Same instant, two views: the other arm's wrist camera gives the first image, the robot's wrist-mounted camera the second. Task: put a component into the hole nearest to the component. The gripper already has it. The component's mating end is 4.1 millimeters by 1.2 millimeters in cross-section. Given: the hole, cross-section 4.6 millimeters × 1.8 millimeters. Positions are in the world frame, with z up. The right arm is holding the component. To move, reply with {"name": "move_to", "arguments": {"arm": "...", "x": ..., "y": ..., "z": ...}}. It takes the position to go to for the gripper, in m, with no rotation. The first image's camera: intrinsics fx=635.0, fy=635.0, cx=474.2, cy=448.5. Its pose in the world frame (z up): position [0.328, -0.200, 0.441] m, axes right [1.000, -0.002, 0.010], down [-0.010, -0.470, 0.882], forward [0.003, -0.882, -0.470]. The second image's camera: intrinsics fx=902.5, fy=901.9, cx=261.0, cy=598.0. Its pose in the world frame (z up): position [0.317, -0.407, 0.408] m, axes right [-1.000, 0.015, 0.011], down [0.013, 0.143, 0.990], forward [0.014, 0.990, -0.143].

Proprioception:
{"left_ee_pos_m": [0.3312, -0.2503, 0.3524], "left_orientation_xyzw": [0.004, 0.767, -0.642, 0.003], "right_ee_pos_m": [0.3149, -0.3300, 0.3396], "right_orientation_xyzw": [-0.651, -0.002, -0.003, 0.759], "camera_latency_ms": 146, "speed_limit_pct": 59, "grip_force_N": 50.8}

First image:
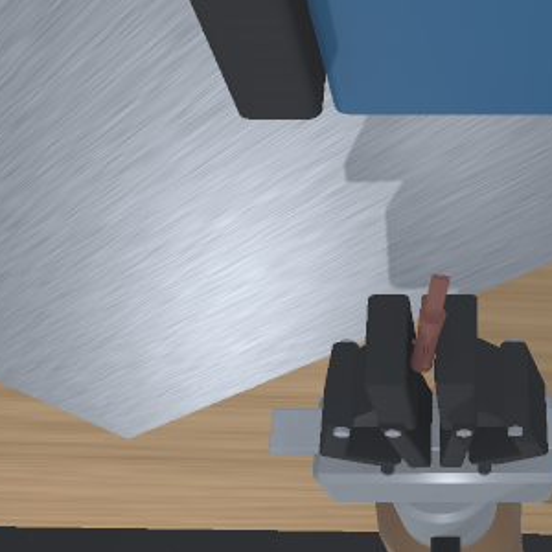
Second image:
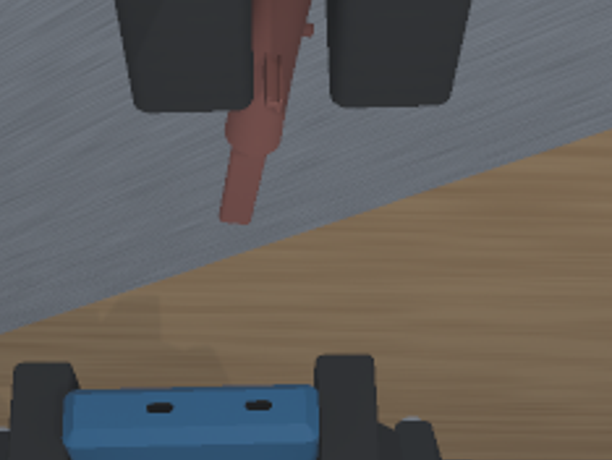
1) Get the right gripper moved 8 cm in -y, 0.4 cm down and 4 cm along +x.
{"name": "move_to", "arguments": {"arm": "right", "x": 0.3549, "y": -0.4100, "z": 0.3356}}

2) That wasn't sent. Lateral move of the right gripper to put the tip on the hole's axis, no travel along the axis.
{"name": "move_to", "arguments": {"arm": "right", "x": 0.3129, "y": -0.3299, "z": 0.3388}}
